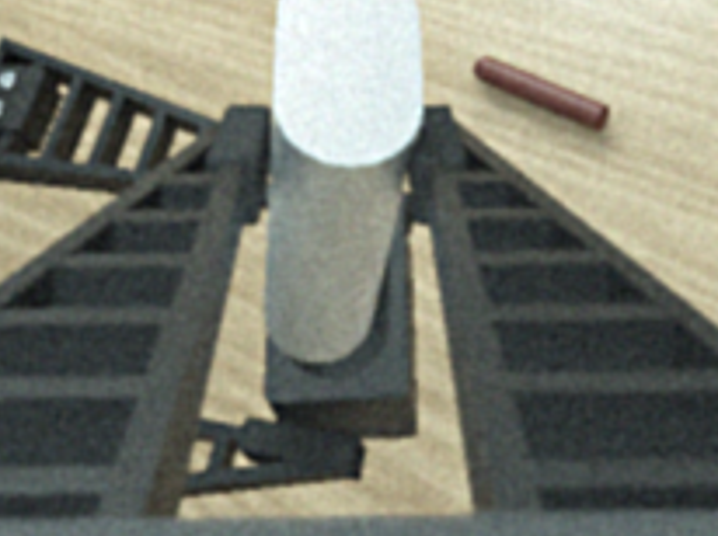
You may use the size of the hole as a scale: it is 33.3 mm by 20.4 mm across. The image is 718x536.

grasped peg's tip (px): (318, 272)
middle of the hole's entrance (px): (336, 294)
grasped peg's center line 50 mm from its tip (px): (339, 119)
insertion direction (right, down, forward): [0.09, 0.62, 0.78]
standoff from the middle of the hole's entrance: 29.1 mm
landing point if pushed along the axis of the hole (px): (338, 334)

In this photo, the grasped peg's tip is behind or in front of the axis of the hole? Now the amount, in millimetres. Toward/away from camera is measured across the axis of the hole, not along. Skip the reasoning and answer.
in front, 7.7 mm

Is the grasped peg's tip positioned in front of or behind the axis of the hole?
in front

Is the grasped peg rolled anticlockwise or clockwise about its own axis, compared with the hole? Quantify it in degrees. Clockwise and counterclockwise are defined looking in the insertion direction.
0.0 degrees
